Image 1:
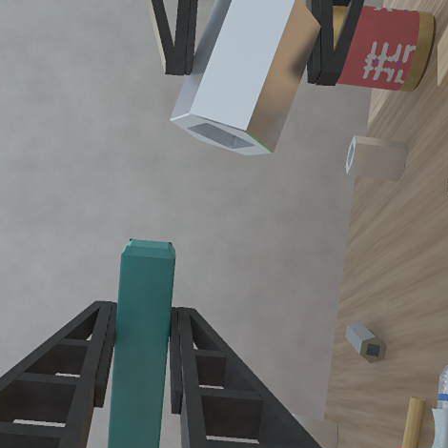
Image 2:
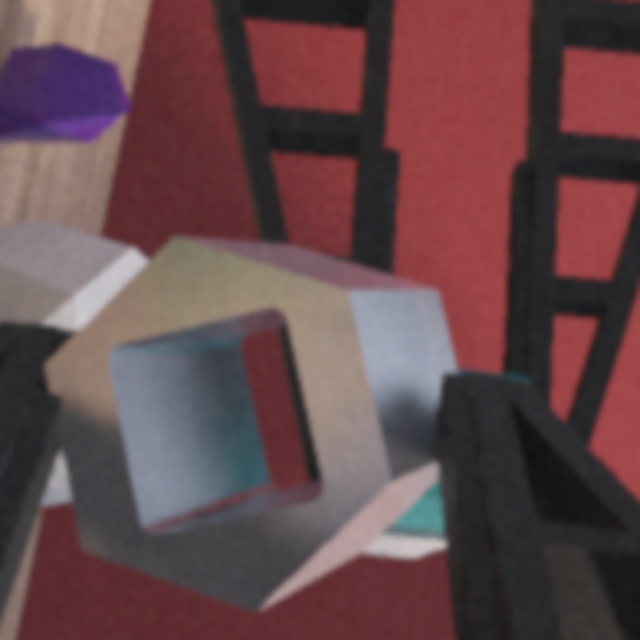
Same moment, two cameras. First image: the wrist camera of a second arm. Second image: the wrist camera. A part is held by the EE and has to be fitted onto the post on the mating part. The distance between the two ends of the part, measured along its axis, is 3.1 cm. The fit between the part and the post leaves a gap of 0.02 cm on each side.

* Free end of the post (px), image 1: (149, 243)
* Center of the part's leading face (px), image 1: (220, 136)
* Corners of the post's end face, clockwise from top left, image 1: (129, 238), (171, 241), (171, 249), (126, 245)
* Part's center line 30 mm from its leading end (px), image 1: (265, 17)
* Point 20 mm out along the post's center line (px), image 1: (156, 160)
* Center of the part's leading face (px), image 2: (328, 396)
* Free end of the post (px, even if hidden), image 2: (464, 432)
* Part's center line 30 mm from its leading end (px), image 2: (219, 420)
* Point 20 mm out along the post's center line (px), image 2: (490, 412)
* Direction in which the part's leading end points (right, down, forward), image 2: [0.24, 0.10, 0.96]
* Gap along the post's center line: 26.5 mm
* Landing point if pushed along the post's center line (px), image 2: (315, 425)
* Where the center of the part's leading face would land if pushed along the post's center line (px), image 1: (209, 248)

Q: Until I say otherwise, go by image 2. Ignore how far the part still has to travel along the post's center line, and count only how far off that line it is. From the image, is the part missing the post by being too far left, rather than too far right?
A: Yes

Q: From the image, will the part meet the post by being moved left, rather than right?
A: No

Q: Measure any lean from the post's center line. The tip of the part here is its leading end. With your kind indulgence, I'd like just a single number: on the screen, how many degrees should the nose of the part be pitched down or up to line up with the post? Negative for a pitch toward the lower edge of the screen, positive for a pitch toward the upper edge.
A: -9°

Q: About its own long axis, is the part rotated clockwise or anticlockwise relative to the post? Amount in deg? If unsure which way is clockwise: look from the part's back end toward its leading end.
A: Anticlockwise, 18°

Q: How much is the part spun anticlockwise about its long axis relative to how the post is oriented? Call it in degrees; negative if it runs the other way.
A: 18

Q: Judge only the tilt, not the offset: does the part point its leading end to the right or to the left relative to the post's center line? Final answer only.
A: Right

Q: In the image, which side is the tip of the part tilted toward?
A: Right

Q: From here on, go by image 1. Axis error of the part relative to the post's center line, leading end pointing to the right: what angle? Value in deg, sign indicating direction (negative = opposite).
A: -16

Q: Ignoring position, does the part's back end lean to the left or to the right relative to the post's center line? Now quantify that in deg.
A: Right, 16°
